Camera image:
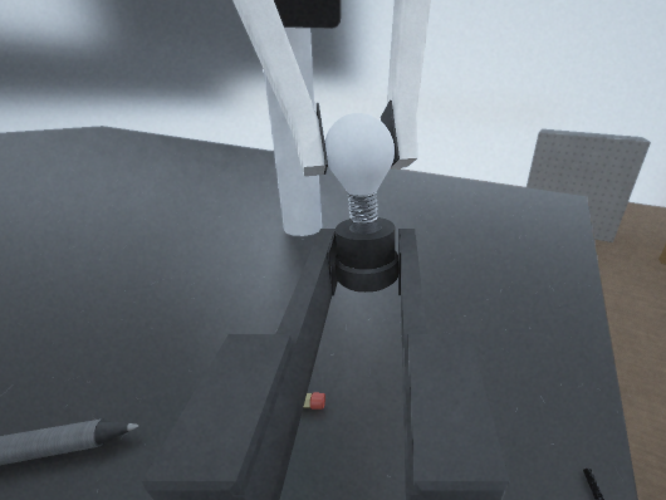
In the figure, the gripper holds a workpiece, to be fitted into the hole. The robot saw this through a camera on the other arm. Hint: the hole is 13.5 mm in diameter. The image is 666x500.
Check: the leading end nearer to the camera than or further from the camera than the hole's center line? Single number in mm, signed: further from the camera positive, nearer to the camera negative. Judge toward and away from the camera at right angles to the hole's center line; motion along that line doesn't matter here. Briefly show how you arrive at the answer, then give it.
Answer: Leading end at (363, 218), hole at (365, 227)
Gap along the axis ≈ 3.1 mm
Pushed straight in, it lands at (364, 225)
Its miss has a component of 2.2 px further from the camera
Scale that way ≈ 0.93 px/mm
Offset = 2.2 / 0.93 = 2.4 mm
Answer: 2.4
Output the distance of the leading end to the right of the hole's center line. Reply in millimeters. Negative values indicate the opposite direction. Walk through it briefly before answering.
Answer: Leading end at (363, 218), hole at (365, 227)
Gap along the axis ≈ 3.1 mm
Pushed straight in, it lands at (364, 225)
Its miss has a component of 0.8 px to the left
Scale that way ≈ 2.39 px/mm
Offset = 0.8 / 2.39 = 0.3 mm
Answer: -0.3
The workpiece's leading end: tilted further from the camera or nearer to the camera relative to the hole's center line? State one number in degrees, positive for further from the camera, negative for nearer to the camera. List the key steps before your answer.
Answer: If it were straight, the workpiece would be seen about 68° from end-on
It's seen about 69° from end-on
Its back end leans 69 - 68 = 1° further from the camera, so its leading end points nearer to the camera
Answer: -1
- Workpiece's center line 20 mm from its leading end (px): (360, 170)
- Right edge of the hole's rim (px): (381, 226)
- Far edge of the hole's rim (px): (364, 221)
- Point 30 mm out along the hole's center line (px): (361, 153)
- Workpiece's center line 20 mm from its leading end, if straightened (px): (361, 170)
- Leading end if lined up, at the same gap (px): (364, 220)
